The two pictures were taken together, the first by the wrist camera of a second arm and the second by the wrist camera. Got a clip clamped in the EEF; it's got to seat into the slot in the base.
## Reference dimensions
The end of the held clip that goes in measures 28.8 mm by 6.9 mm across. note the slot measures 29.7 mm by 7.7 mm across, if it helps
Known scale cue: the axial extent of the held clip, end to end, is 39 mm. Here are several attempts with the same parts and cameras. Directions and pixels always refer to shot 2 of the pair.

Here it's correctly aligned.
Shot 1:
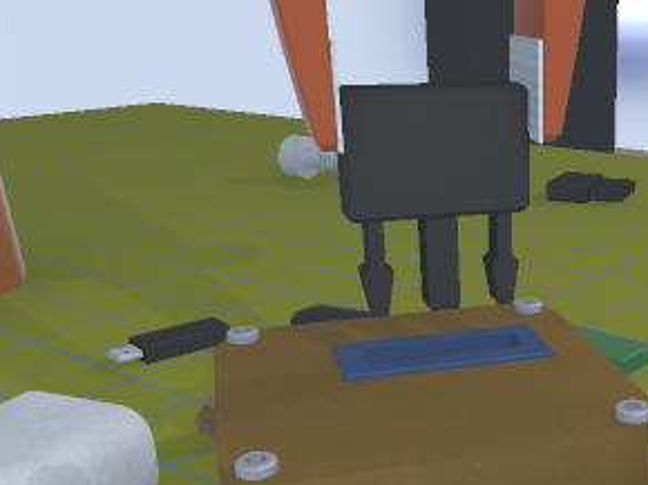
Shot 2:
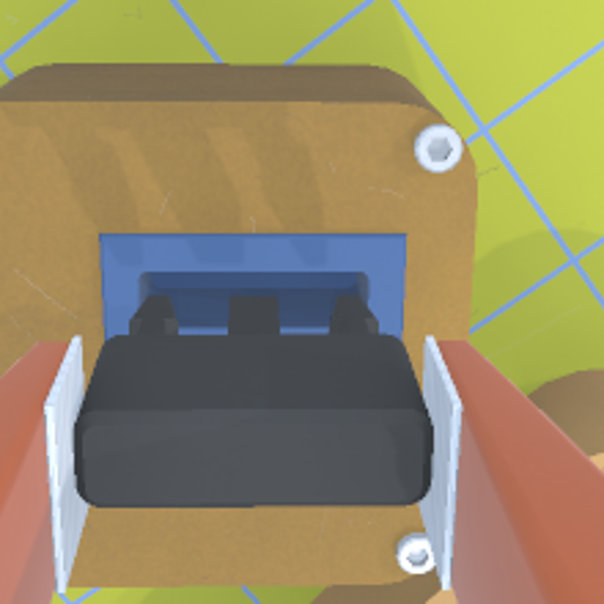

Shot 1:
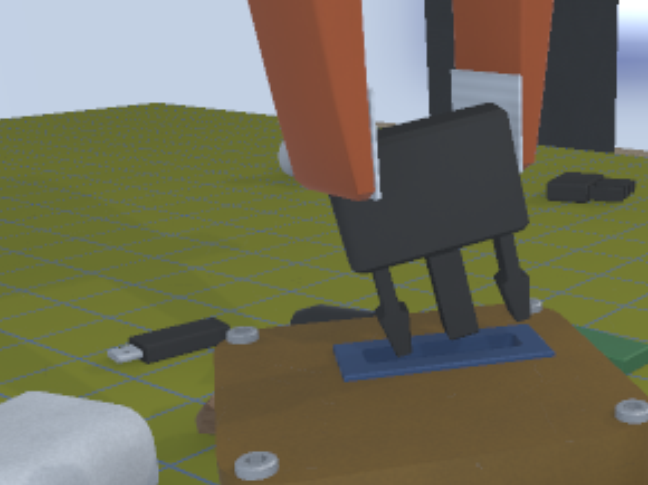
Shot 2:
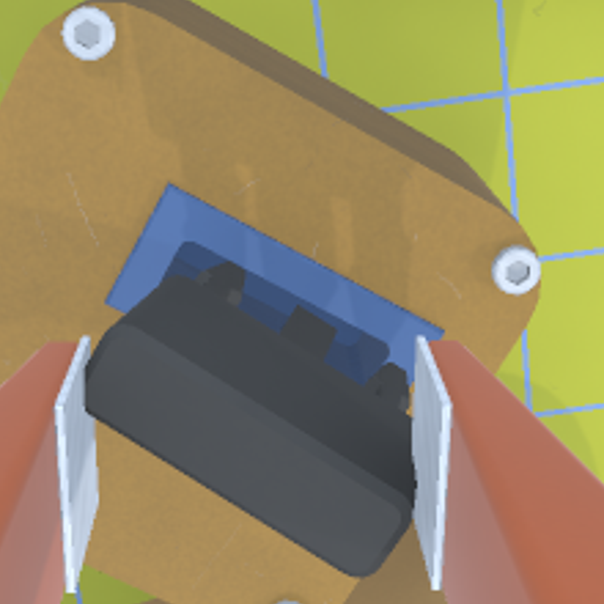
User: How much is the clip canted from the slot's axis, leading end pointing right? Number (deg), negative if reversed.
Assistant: 10.4
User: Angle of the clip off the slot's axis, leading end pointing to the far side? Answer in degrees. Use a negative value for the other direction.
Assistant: 4.9
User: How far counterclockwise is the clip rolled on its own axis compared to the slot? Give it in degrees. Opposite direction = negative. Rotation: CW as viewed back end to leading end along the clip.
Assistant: -1.3
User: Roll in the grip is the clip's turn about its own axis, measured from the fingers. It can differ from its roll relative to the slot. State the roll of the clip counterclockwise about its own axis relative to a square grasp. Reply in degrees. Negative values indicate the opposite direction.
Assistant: -30.5
